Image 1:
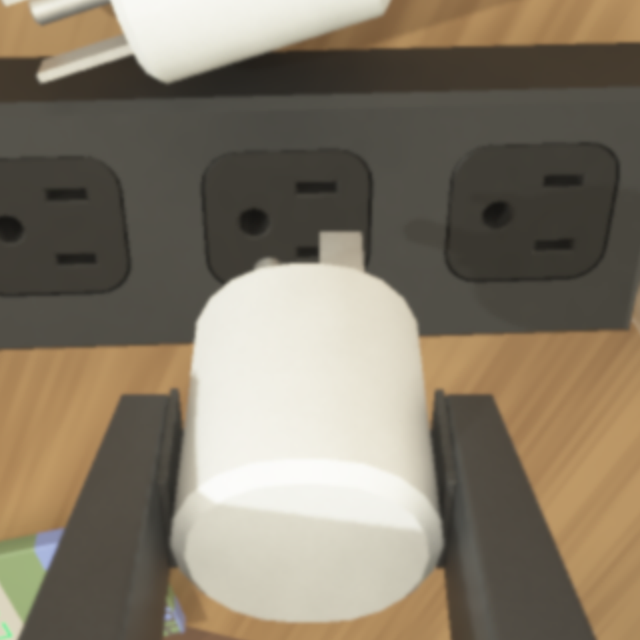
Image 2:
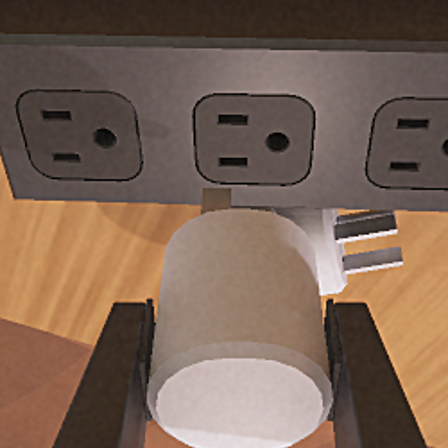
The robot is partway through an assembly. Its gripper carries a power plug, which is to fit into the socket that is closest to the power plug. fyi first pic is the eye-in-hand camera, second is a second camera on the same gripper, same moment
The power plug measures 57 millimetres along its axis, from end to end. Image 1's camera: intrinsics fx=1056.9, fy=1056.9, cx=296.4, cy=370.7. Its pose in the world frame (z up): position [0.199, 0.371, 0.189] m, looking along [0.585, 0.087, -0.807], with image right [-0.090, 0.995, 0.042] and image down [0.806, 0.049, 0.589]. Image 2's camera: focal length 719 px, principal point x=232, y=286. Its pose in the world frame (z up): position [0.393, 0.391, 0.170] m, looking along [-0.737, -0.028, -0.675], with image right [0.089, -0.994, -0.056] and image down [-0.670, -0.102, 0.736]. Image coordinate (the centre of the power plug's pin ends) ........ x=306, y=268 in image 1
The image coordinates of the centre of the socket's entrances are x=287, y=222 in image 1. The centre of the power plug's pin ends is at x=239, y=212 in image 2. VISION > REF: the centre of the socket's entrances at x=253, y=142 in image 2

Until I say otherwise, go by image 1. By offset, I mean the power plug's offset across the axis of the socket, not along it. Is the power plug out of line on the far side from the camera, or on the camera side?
On the camera side, 3.5 mm.
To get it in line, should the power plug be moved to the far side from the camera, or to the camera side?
To the far side from the camera, 3.5 mm.
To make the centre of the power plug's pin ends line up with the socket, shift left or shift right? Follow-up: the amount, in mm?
2.5 mm left
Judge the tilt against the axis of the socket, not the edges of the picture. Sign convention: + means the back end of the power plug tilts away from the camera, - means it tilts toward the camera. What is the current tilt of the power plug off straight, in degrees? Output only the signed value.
+5
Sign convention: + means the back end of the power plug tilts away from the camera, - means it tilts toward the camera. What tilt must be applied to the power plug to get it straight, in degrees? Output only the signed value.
-5
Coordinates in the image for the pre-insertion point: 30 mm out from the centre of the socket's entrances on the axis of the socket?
x=294, y=315
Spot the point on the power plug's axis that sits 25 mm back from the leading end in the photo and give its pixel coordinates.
x=306, y=375
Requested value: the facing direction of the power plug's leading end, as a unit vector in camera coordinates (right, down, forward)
[0.01, -0.67, 0.75]
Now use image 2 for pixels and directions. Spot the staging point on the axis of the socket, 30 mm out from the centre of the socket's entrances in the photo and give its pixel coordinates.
x=248, y=224
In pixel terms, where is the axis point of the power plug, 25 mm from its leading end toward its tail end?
x=239, y=285
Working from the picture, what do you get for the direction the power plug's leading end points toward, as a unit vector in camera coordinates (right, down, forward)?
[0.01, -0.67, 0.75]
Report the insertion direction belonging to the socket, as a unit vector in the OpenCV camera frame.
[0.06, -0.74, 0.68]
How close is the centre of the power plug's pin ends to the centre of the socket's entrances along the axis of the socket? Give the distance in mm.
22.2 mm
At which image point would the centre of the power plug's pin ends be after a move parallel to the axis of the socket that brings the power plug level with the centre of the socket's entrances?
x=244, y=153
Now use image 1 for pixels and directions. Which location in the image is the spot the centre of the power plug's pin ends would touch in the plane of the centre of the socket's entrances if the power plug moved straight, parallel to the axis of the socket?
x=300, y=203
